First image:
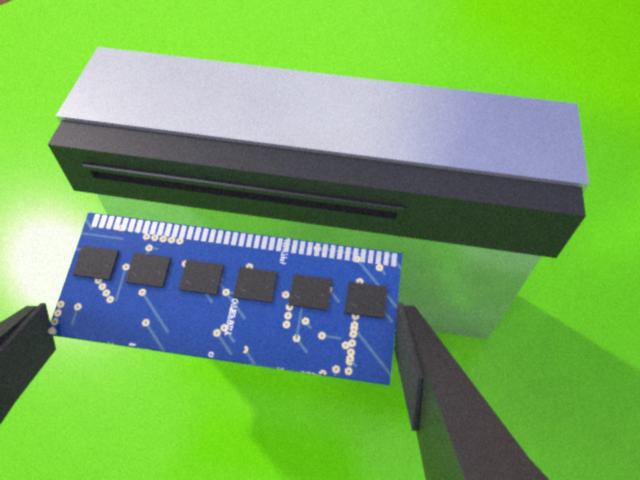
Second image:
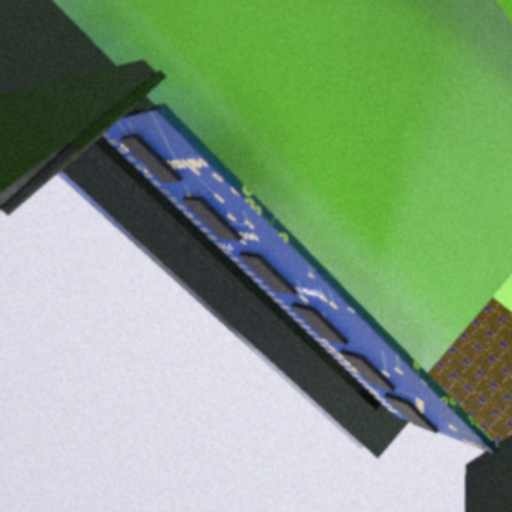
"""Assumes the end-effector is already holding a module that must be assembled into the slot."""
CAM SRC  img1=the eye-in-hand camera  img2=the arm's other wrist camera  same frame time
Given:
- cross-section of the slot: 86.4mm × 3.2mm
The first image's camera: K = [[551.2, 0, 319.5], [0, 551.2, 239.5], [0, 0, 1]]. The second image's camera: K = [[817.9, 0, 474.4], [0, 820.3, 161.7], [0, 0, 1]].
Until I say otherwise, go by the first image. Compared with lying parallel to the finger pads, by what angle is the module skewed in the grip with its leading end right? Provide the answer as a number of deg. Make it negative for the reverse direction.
8
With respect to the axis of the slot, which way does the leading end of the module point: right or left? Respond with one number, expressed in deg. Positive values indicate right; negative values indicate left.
-4
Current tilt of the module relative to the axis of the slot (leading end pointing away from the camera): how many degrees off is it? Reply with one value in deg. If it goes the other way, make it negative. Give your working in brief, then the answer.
If it were straight, the module would be seen about 58° from end-on
It's seen about 68° from end-on
Its back end leans 68 - 58 = 10° away from the camera, so its leading end points towards the camera
Answer: -10
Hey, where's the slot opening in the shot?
[240, 194]
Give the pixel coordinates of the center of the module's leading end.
[242, 233]
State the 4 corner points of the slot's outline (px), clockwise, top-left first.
[91, 170], [395, 212], [393, 219], [95, 178]
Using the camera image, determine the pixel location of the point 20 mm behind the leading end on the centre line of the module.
[226, 305]
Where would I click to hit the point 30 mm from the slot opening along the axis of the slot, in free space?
[211, 288]
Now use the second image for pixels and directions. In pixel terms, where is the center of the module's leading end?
[263, 284]
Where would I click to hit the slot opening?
[253, 283]
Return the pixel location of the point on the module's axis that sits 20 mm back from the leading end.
[312, 294]
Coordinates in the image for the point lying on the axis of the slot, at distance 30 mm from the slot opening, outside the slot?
[303, 325]
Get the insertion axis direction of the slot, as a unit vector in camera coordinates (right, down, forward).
[-0.52, -0.12, 0.85]
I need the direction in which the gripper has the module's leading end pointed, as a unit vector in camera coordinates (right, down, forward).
[-0.63, 0.03, 0.78]
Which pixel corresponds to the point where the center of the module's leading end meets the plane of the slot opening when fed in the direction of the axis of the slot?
[246, 270]
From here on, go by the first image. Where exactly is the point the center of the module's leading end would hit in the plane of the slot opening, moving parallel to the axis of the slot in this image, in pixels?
[252, 198]
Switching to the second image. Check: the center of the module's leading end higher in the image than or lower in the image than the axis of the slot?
Higher
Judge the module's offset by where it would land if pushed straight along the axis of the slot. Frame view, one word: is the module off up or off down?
up
